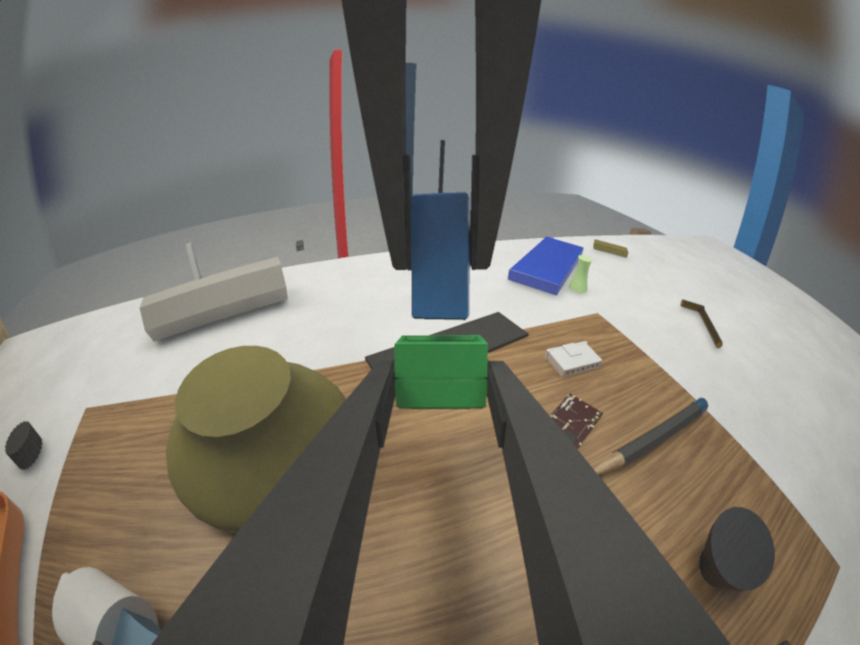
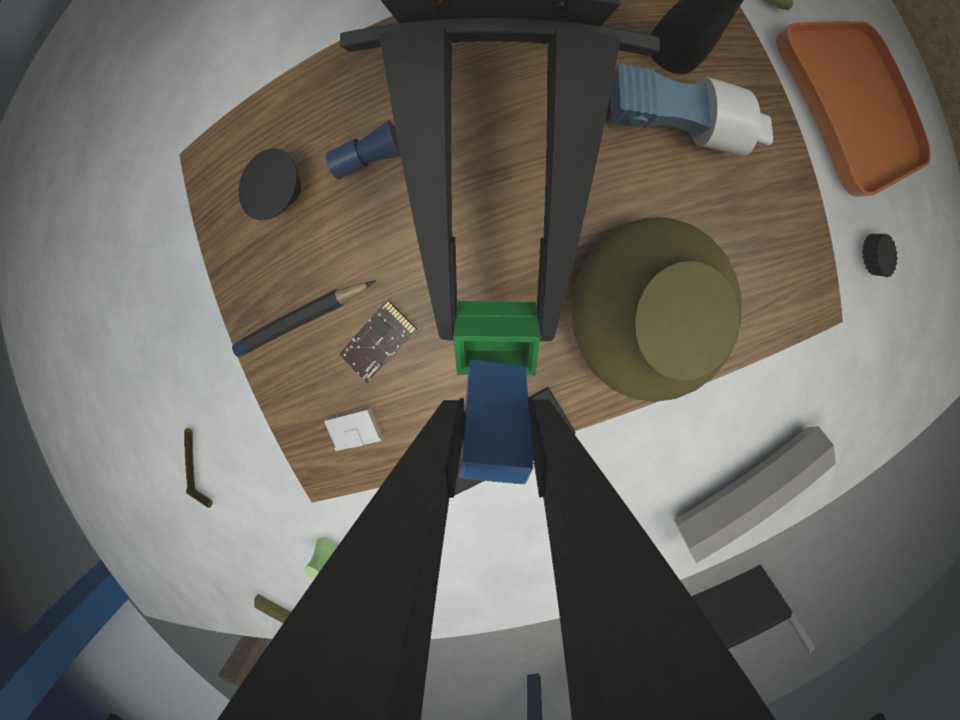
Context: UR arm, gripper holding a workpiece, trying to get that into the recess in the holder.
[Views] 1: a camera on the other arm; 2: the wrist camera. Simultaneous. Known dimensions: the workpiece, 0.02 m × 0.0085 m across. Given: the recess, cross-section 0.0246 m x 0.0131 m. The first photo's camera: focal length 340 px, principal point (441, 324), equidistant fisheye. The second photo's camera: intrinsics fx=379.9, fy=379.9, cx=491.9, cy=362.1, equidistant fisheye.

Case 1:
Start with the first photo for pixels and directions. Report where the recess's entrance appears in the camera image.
(441, 338)

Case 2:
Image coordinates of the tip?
(441, 318)

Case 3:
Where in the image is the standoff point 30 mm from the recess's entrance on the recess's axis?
(441, 255)

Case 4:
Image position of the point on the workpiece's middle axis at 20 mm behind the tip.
(441, 263)

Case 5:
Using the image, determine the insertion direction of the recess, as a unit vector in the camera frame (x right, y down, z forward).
[0.00, 1.00, 0.10]

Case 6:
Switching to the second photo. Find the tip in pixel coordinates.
(496, 370)

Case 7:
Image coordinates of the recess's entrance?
(496, 357)

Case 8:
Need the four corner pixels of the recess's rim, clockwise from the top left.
(463, 344), (530, 344), (527, 370), (464, 369)

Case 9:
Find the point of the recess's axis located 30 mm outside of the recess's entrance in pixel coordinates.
(496, 420)

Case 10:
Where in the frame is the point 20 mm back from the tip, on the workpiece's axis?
(496, 411)

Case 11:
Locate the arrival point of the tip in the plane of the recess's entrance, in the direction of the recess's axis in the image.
(496, 356)

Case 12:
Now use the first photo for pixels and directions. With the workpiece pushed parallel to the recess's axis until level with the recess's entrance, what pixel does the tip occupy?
(441, 338)

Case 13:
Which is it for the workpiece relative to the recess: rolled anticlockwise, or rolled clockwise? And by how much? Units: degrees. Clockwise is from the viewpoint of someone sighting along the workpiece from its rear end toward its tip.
Clockwise, 10 deg

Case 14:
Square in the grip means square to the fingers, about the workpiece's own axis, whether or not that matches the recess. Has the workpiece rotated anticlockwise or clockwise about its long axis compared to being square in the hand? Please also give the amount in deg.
Clockwise, 10 deg

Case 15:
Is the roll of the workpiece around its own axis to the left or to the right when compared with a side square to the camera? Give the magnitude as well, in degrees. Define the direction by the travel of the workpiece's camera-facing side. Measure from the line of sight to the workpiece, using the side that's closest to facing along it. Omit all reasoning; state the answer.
Left, 9 deg

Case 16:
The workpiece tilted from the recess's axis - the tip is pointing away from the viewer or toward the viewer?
Away

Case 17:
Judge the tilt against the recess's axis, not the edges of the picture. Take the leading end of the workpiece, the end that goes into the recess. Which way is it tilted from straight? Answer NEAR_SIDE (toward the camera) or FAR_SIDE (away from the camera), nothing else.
FAR_SIDE

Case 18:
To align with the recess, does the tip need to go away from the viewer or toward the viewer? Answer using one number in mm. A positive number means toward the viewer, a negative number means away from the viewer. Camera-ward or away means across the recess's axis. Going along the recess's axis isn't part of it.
0

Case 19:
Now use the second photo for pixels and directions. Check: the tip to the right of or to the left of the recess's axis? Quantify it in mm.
0 mm

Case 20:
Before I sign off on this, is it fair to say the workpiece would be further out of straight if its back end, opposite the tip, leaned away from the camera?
No

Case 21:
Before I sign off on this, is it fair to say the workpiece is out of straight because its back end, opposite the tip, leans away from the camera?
No
